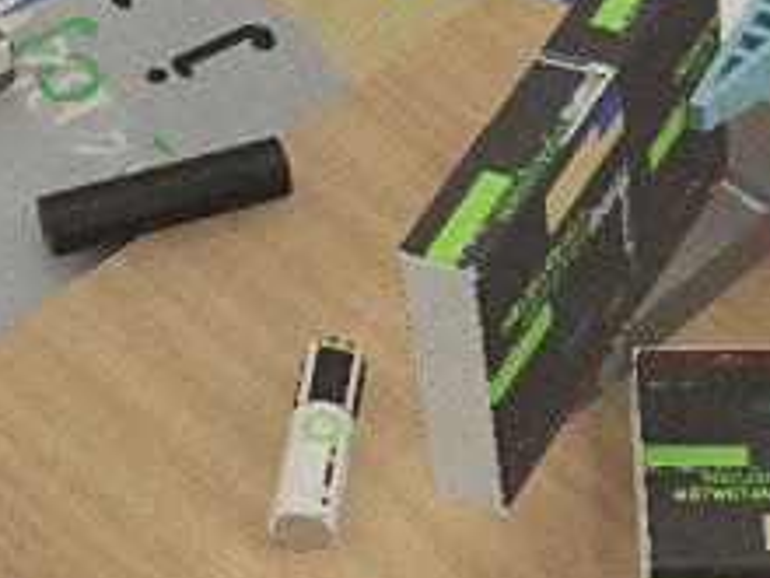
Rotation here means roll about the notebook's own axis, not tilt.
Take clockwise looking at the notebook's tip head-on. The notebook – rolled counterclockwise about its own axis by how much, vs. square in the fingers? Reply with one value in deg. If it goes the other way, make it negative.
4
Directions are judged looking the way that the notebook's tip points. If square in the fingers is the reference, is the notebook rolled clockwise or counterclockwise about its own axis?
Clockwise
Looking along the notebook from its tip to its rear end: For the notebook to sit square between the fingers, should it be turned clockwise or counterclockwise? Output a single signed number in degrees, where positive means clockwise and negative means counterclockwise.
4
